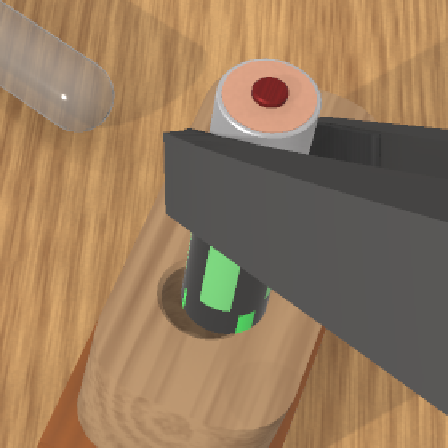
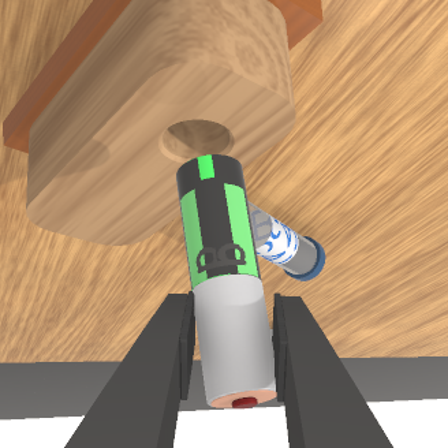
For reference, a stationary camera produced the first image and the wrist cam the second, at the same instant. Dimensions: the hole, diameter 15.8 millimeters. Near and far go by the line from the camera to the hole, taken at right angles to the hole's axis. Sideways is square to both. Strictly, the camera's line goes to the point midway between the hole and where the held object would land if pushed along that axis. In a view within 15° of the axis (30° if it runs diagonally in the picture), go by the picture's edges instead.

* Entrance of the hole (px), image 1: (206, 297)
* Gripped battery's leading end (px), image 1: (223, 299)
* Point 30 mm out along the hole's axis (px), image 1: (243, 195)
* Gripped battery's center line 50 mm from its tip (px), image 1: (269, 95)
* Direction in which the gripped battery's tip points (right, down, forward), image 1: [0.00, 0.52, 0.85]
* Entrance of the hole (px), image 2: (196, 143)
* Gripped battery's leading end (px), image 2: (209, 171)
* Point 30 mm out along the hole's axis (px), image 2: (202, 261)
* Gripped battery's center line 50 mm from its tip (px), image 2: (244, 399)
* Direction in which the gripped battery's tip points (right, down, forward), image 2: [-0.15, -0.94, 0.30]
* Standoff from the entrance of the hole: 1.3 cm
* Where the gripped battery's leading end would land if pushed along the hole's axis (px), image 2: (206, 120)
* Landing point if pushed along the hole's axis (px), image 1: (208, 339)
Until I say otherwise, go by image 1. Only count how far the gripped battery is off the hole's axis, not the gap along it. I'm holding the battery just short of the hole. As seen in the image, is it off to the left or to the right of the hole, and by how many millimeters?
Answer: To the right, 3 mm
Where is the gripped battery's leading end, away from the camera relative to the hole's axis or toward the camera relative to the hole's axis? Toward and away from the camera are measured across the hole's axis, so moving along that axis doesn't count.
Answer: Toward
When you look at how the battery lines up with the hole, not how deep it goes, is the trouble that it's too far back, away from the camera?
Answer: No
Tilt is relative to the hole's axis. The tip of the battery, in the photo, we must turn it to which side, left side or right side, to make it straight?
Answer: left
